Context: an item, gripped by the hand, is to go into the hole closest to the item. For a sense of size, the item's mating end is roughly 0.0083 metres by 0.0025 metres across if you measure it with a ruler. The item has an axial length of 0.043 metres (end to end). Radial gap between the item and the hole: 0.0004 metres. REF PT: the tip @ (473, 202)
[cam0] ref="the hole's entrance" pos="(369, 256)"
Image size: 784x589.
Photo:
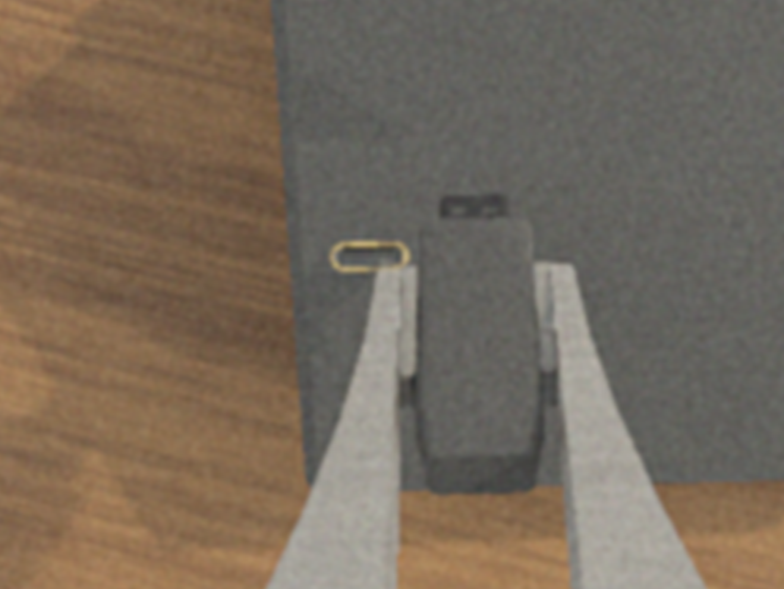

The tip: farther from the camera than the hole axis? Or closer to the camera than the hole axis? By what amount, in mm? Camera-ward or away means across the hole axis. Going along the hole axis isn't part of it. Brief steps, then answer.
Tip at (473, 202), hole at (369, 256)
Gap along the axis ≈ 8.8 mm
Pushed straight in, it lands at (472, 166)
Its miss has a component of 91.8 px closer to the camera
Scale that way ≈ 7.04 px/mm
Offset = 91.8 / 7.04 = 13.0 mm
=> 13.0 mm closer
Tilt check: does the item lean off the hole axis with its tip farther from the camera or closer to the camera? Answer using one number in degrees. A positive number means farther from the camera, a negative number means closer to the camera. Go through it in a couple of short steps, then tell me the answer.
Tip at (473, 202)
30 mm back along its center line: (478, 379)
If it were straight, that would be at (479, 350)
The difference has a component of 30.2 px farther from the camera
At about 8.33 px/mm, that's 30.2 / 8.33 = 3.6 mm
Its tail end leans asin(3.6 / 30) = 7° that way, so its tip points closer to the camera
=> -7
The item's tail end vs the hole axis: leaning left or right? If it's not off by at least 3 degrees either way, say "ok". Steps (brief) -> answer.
Tip at (473, 202)
30 mm back along its center line: (478, 379)
If it were straight, that would be at (479, 350)
The difference has a component of 0.4 px right
At about 9.82 px/mm, that's 0.4 / 9.82 = 0.0 mm
Its tail end leans asin(0.0 / 30) = 0° that way
=> ok
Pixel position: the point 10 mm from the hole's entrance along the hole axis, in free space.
(365, 300)
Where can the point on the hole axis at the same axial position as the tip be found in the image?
(366, 294)
